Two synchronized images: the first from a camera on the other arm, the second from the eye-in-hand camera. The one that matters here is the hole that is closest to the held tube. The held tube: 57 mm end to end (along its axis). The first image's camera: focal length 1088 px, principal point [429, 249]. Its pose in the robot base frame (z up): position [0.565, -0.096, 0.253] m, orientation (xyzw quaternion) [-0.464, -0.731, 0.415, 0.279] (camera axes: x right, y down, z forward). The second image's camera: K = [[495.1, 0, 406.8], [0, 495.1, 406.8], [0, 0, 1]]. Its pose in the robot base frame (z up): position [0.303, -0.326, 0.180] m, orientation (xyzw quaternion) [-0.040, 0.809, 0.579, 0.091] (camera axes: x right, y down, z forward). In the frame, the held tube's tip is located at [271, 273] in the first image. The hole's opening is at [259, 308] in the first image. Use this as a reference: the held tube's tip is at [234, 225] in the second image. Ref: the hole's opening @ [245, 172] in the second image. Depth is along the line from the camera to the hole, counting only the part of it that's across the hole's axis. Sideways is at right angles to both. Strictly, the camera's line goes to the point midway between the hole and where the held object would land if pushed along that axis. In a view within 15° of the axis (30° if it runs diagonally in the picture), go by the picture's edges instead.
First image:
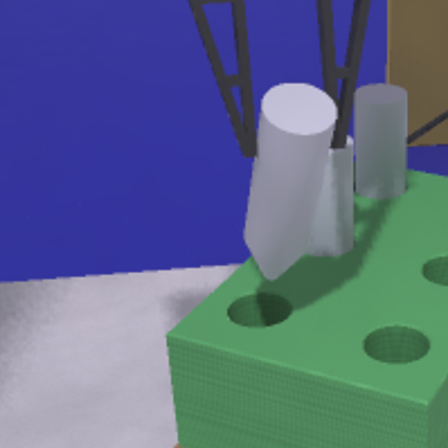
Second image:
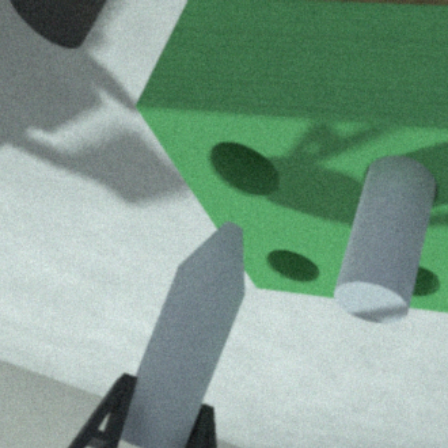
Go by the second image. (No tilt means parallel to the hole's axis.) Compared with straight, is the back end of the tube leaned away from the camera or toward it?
Away from the camera
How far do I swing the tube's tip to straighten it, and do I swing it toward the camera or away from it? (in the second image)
22°, away from the camera
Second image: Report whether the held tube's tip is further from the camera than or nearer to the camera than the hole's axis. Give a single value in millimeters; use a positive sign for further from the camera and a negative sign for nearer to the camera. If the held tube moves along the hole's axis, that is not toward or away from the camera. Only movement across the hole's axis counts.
4
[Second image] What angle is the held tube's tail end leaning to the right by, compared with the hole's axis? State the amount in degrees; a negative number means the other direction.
-1
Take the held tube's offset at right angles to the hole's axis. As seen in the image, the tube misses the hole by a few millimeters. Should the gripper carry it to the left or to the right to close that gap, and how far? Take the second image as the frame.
To the left, 2 mm
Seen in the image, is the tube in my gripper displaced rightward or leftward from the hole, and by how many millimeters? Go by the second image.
Rightward, 2 mm
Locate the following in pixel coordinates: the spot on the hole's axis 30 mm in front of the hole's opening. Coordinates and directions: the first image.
[253, 206]
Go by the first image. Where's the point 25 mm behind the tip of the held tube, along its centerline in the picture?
[282, 208]
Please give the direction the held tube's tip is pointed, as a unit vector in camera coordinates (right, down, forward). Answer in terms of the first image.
[-0.21, 0.64, 0.74]
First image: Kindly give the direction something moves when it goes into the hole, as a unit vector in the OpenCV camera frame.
[-0.02, 0.87, 0.50]
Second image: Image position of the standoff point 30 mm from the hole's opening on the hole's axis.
[205, 276]
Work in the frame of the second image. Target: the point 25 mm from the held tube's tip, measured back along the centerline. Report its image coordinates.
[197, 319]
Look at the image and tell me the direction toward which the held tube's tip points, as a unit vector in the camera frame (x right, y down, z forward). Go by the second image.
[0.38, -0.93, -0.02]
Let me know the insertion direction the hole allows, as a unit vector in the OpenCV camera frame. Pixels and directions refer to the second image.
[0.19, -0.93, 0.31]
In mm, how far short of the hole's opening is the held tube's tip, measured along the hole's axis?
12 mm
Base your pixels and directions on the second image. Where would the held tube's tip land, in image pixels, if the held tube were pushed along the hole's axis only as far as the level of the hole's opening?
[249, 186]
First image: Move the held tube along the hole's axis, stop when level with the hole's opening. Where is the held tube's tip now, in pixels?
[273, 313]
